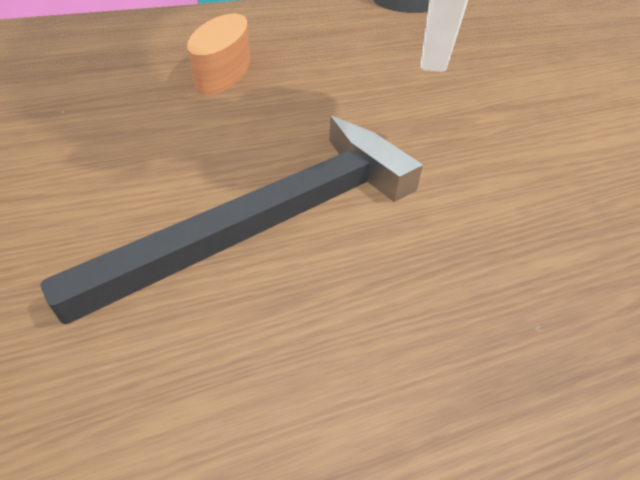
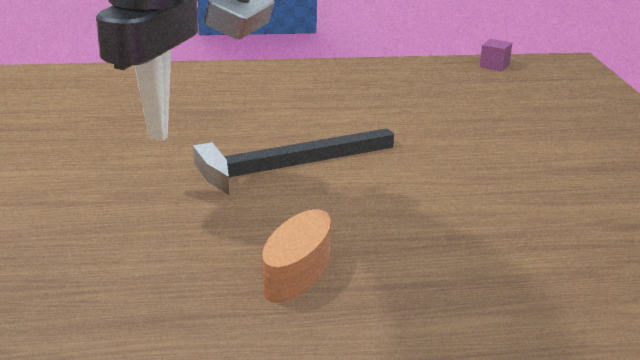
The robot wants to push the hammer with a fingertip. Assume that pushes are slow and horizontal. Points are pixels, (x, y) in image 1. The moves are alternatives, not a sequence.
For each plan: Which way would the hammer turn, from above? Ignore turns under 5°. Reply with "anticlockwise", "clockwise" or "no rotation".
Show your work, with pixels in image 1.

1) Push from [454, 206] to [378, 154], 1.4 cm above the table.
Center of mass: [357, 166]
Looking along the push, its line passes 1.8 cm right of the center of mass.
Pushing on the right turns it counterclockwise.
Answer: anticlockwise

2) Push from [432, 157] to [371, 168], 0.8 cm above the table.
Center of mass: [357, 166]
Looking along the push, its line passes 0.1 cm left of the center of mass.
That leaves almost no lever to turn it.
Answer: no rotation
